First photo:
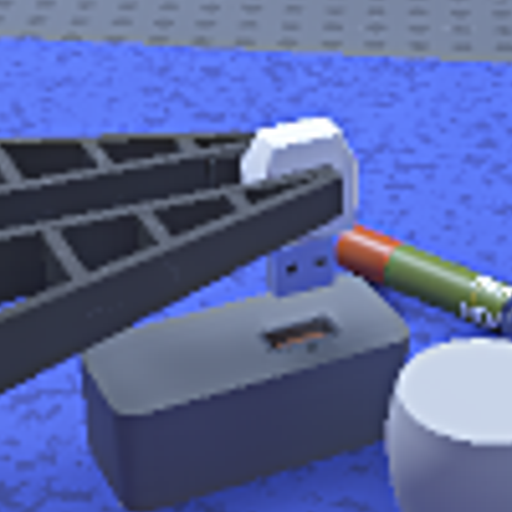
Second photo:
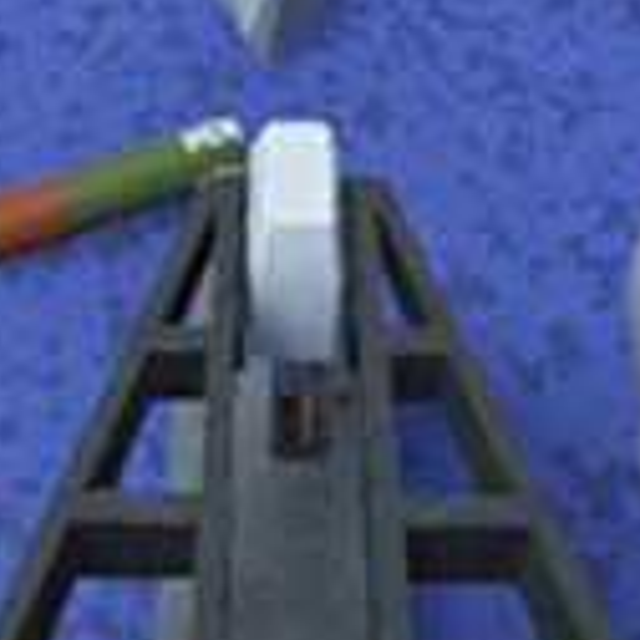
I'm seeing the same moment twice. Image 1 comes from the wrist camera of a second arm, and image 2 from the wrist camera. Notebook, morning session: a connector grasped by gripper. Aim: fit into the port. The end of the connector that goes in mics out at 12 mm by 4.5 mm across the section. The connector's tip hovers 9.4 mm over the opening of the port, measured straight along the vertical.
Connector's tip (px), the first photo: (301, 286)
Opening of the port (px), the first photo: (299, 333)
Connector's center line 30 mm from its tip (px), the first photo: (299, 138)
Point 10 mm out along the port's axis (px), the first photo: (299, 288)
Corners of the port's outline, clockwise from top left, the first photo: (262, 335), (324, 318), (336, 332), (274, 349)
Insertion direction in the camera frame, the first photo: [-0.01, 0.84, 0.55]
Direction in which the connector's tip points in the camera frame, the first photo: [-0.01, 0.84, 0.55]
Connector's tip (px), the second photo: (291, 347)
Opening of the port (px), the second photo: (300, 400)
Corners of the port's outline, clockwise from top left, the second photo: (279, 351), (319, 352), (322, 453), (279, 452)
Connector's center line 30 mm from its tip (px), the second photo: (297, 181)
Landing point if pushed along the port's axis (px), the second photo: (289, 392)
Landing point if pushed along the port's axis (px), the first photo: (301, 328)
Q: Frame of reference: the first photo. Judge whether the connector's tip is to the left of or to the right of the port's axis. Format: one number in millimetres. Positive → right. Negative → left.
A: 0
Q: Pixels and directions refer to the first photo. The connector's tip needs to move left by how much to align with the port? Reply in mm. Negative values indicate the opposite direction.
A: 0
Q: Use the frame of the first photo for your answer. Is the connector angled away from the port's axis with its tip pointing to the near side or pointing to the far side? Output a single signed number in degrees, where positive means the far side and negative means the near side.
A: 0
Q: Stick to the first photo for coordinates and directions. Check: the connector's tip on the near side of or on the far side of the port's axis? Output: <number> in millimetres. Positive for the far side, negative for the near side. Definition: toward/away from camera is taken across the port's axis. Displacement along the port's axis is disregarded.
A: 2
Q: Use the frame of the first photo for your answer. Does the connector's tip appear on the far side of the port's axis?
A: Yes
